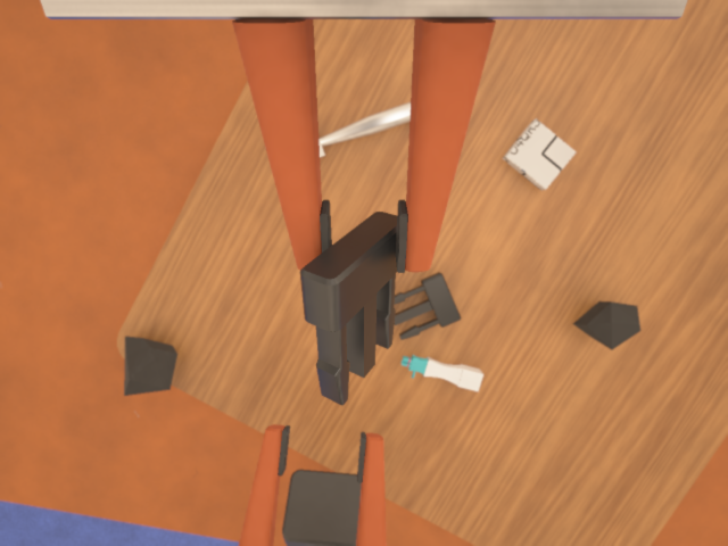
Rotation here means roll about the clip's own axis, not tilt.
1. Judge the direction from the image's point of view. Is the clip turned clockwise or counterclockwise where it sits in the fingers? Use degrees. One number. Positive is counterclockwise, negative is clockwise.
-31
